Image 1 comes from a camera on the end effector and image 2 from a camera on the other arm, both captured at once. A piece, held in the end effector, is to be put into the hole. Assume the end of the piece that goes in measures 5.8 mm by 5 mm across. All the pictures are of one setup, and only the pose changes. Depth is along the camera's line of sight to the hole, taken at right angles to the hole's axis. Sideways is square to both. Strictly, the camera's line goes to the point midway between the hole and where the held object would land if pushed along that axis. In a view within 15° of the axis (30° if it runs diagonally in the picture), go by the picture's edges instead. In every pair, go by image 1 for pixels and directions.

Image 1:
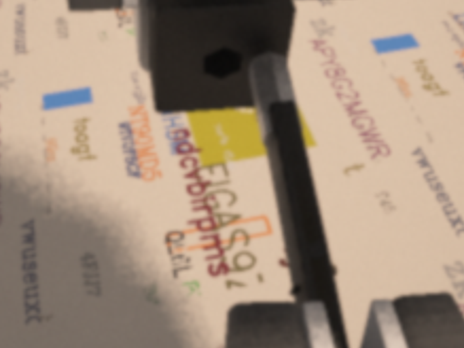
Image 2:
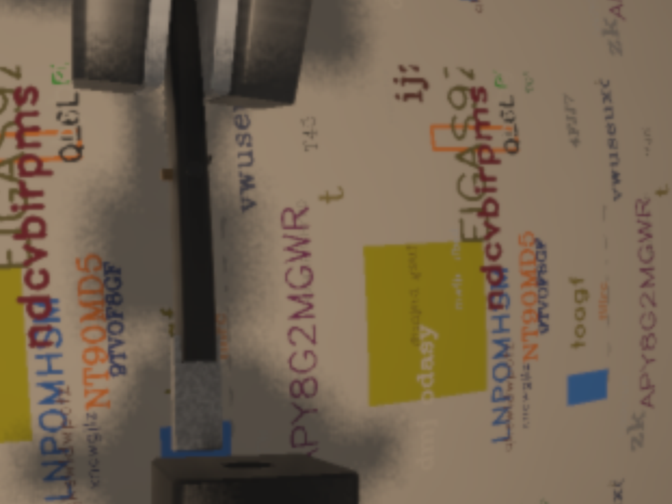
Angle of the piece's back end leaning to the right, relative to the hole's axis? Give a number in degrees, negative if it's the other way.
-2
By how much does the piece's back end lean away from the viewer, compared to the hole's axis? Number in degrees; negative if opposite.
8
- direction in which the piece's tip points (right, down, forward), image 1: [-0.10, -0.79, 0.60]

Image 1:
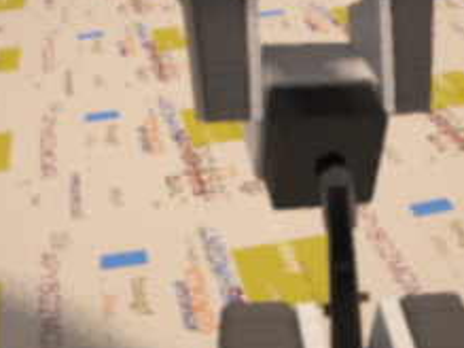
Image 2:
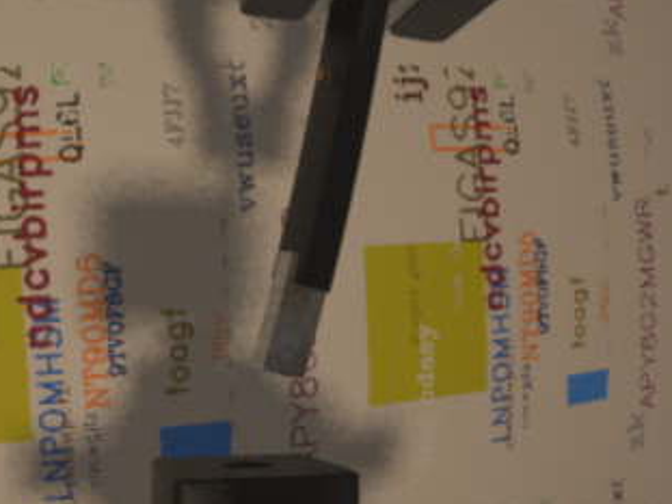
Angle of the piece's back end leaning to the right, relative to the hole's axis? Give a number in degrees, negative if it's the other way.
-9
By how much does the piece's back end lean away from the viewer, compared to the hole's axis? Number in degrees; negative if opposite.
-14
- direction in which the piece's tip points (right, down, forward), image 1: [0.16, -0.35, 0.92]

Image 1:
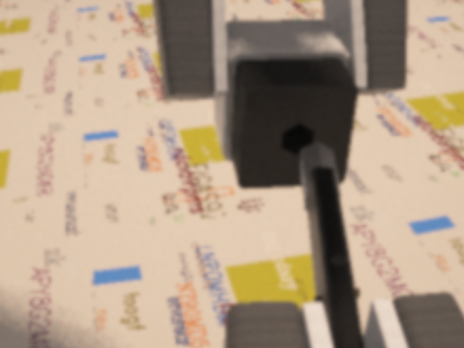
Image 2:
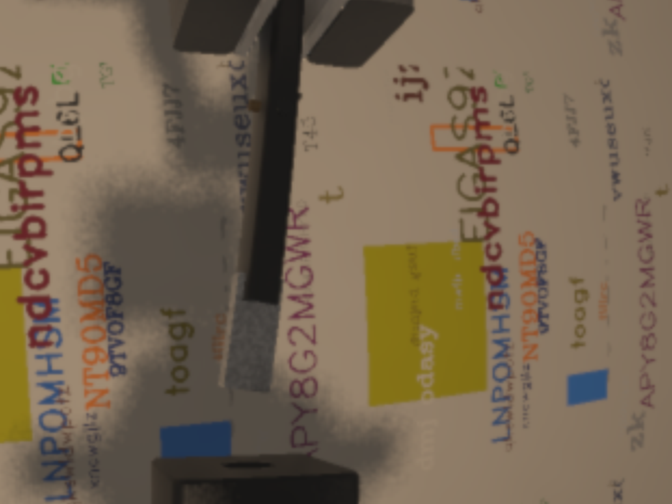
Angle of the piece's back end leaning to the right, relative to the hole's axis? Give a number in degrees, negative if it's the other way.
-8
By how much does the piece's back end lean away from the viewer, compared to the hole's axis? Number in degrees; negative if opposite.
-4
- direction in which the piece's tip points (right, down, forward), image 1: [0.09, -0.45, 0.89]
